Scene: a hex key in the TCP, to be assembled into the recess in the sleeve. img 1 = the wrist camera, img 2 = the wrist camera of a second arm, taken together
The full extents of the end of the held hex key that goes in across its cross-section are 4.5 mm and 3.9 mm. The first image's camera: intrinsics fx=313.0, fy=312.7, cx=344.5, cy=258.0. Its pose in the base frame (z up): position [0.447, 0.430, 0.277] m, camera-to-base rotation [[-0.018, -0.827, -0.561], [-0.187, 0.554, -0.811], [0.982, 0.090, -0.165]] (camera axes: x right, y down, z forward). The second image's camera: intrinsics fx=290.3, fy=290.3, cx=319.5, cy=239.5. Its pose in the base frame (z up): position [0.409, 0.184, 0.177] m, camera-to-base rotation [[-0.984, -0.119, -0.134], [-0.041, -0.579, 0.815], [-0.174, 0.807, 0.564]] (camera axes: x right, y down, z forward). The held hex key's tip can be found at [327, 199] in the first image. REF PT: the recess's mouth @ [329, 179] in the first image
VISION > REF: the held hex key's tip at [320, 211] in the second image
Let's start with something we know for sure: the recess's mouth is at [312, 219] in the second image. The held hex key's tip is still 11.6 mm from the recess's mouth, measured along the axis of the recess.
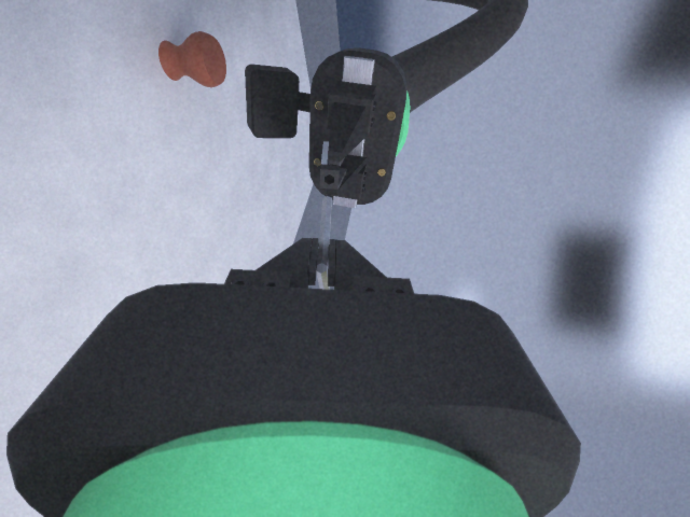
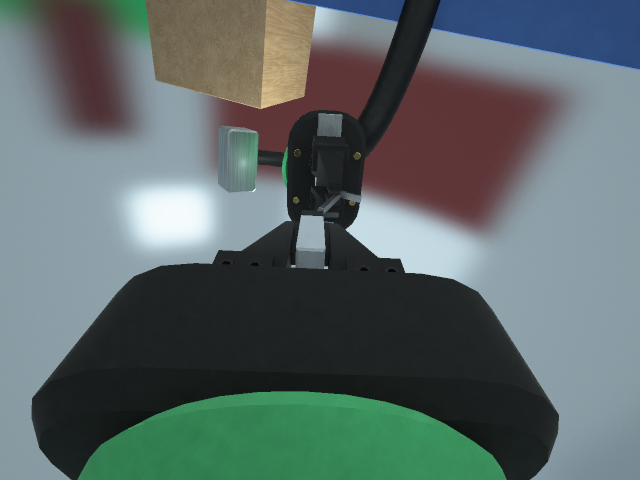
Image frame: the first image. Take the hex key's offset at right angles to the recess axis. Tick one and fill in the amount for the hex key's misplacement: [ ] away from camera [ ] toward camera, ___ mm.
Away from camera, 4.0 mm

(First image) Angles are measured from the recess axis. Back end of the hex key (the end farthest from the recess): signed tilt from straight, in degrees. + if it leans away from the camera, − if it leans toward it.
18°

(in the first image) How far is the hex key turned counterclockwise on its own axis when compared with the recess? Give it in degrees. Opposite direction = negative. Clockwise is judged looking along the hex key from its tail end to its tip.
7
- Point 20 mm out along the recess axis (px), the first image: [328, 200]
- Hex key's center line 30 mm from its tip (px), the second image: [336, 196]
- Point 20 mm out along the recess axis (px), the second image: [312, 206]
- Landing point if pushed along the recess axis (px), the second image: [321, 219]
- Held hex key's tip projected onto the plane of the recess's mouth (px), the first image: [328, 187]

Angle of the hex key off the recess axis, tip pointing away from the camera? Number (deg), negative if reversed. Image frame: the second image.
0

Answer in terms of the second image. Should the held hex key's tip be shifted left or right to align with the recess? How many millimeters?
Left, 4.0 mm

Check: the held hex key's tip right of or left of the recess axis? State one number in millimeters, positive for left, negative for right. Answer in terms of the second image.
-4.0
